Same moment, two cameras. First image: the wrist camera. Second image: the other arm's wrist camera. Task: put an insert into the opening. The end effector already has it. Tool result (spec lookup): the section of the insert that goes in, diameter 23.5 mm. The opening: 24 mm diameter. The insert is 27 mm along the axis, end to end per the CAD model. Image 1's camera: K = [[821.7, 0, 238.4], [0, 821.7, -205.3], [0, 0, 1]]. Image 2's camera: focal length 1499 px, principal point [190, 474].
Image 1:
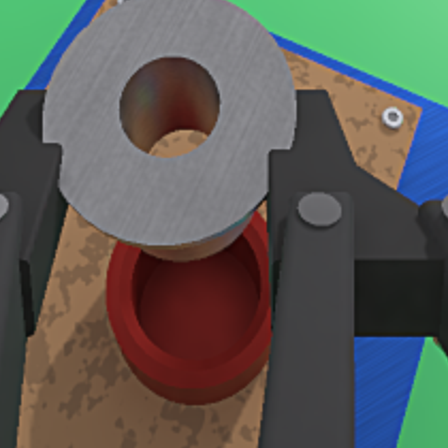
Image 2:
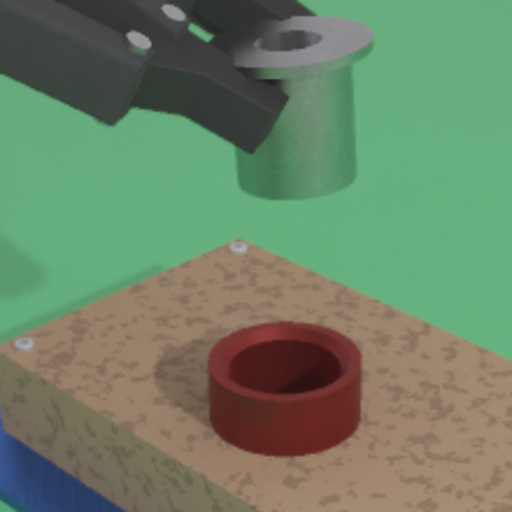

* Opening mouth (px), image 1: [195, 279]
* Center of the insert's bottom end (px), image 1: [185, 173]
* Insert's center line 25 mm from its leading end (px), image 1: [171, 110]
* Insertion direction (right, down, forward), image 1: [0.00, 0.72, 0.70]
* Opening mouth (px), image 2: [284, 359]
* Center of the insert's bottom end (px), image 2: [297, 177]
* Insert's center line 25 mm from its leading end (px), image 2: [288, 51]
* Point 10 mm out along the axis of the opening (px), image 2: [284, 318]
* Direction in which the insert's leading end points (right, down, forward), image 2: [0.10, 0.84, 0.53]
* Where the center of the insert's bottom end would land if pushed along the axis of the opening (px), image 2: [297, 361]
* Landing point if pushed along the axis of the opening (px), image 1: [195, 262]
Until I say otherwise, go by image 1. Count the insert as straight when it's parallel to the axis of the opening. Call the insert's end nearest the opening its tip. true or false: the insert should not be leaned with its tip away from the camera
true
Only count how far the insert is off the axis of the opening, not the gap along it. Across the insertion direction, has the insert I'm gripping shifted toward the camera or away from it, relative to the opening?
It has shifted away from the camera.
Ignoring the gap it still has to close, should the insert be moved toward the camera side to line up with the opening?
Yes
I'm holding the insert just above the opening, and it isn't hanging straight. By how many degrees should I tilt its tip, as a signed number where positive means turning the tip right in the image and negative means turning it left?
-2°
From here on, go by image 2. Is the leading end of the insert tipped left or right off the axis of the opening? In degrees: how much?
Right, 4 deg
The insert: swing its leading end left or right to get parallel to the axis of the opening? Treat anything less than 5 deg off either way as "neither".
neither
